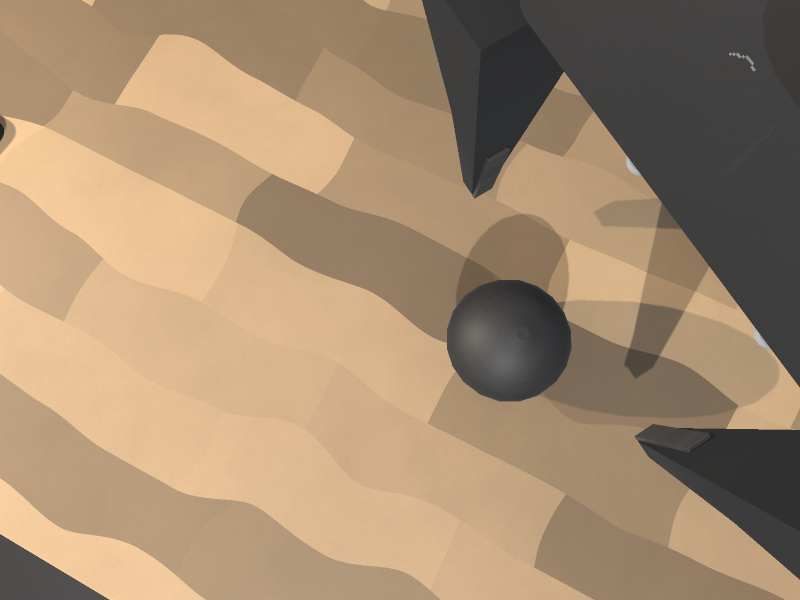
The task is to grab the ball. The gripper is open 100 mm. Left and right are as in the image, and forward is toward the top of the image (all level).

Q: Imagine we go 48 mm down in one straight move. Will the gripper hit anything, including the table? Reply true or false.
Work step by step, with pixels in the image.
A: Path of the gripper's tip: (559, 306) to (524, 323)
Height above the table: 25 mm to -23 mm
After 25 mm, a finger hits the table at (604, 431).
Answer: true
